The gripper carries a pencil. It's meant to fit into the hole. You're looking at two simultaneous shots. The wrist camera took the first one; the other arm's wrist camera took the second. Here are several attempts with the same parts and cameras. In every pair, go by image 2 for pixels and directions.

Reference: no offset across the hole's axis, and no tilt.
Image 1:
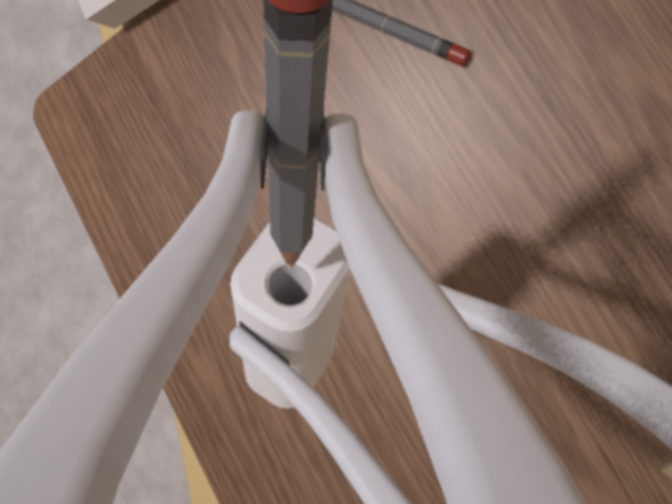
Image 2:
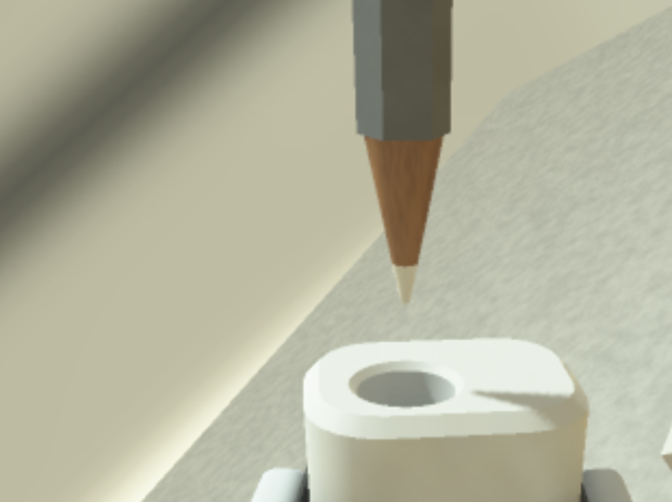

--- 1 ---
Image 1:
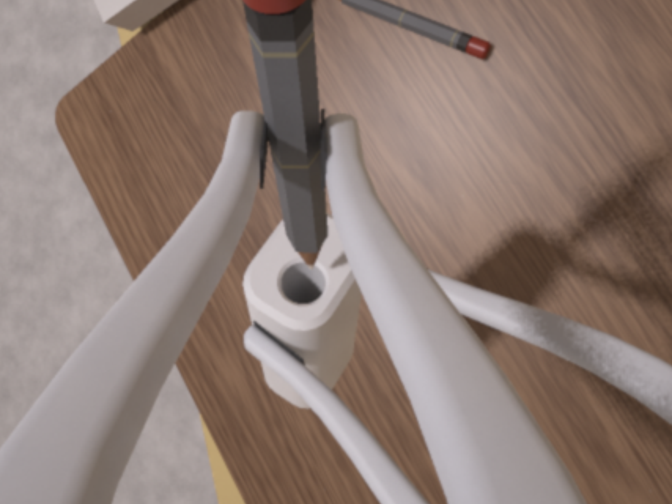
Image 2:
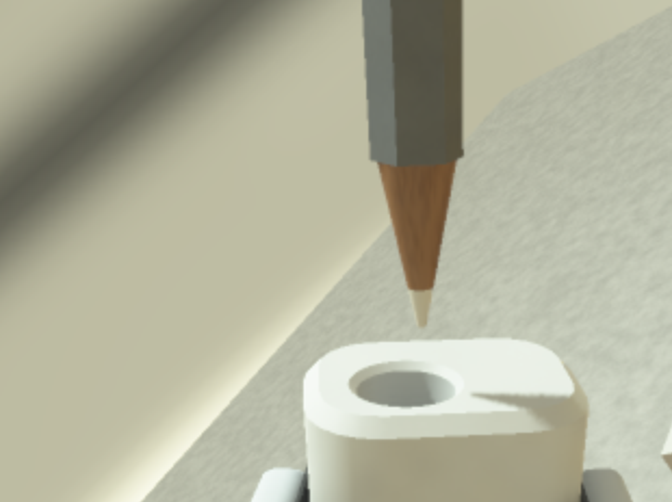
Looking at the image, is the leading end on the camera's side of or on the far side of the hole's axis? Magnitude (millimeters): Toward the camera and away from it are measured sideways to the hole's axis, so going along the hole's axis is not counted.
Camera's side, 1 mm
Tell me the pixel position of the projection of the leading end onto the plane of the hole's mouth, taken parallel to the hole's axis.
[421, 387]

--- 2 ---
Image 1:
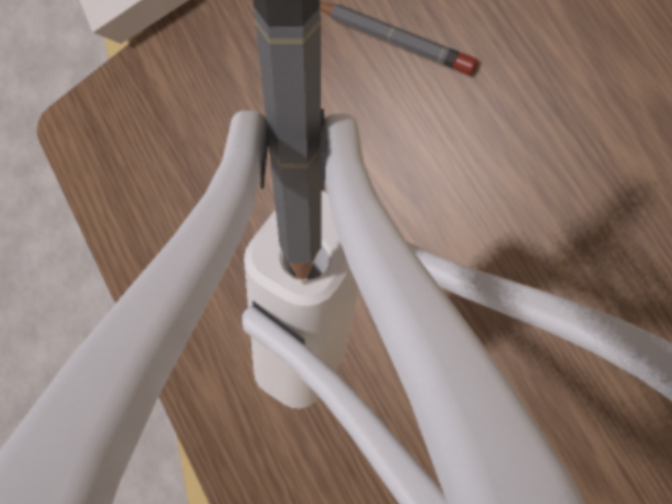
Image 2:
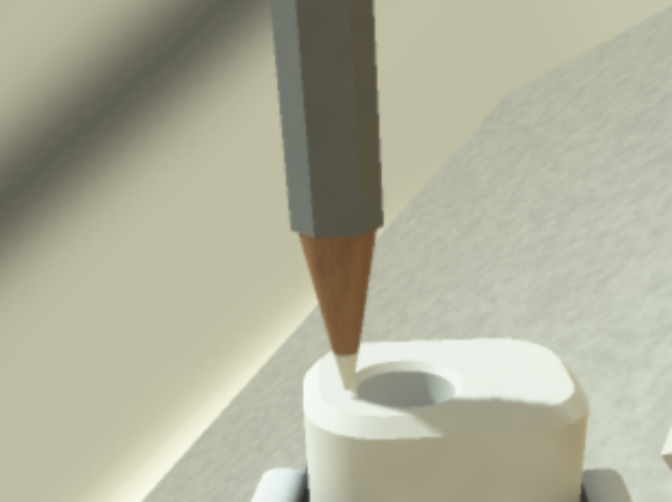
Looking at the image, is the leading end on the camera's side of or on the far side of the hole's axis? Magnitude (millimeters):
Camera's side, 4 mm
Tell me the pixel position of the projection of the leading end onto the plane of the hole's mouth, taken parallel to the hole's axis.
[348, 396]

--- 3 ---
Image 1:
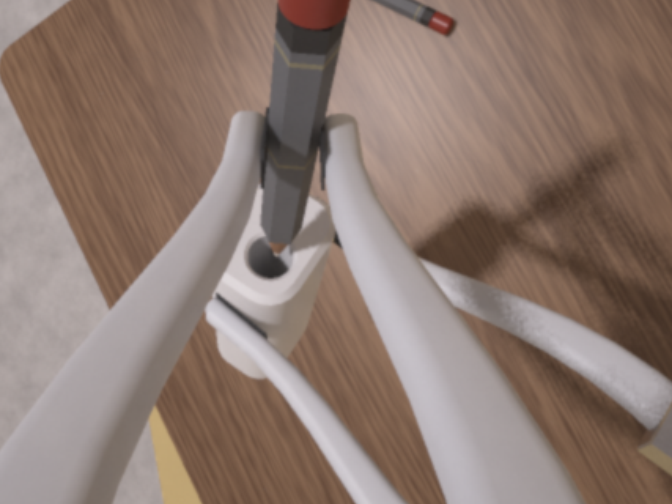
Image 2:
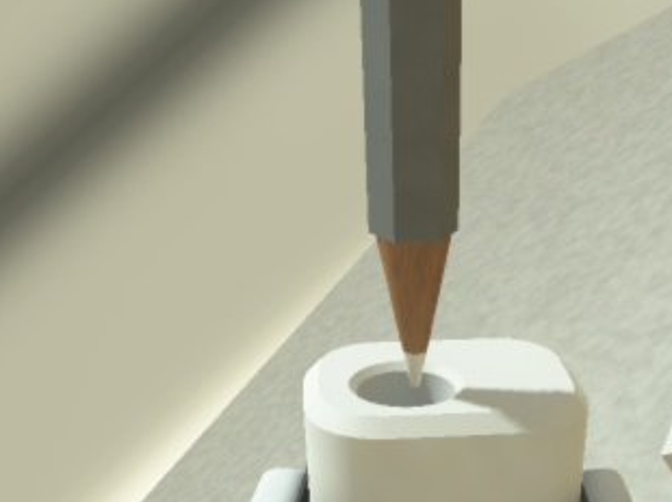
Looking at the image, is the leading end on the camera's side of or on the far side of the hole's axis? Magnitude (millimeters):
Camera's side, 1 mm
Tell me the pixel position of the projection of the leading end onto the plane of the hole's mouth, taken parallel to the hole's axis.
[415, 386]

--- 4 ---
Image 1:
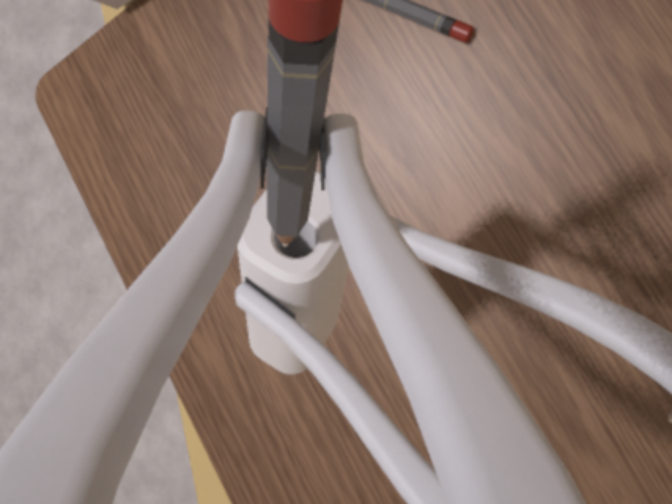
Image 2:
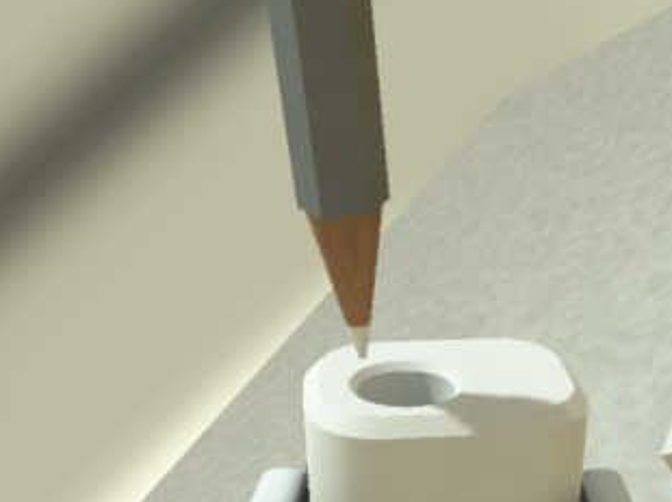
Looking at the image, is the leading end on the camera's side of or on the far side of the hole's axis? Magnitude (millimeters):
0 mm
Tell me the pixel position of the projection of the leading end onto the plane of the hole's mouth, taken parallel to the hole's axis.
[363, 383]

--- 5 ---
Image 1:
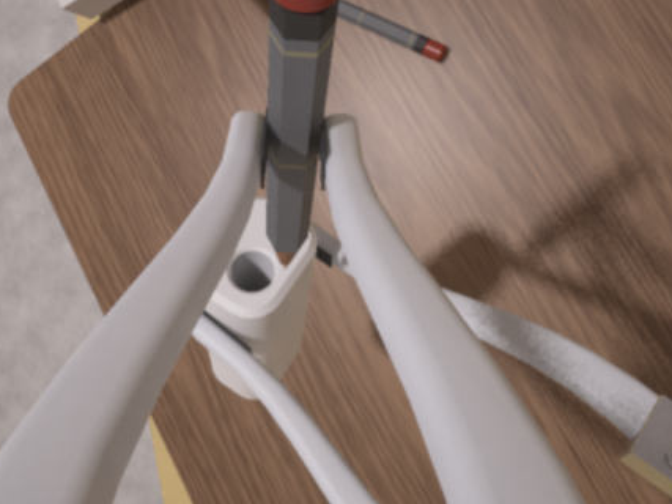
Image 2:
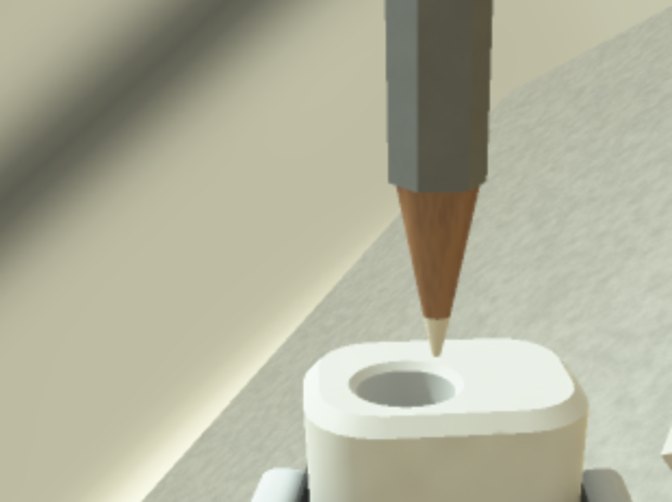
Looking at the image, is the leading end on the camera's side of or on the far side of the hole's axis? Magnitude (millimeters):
Camera's side, 8 mm
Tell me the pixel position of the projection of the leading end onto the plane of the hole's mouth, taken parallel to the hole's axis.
[435, 411]
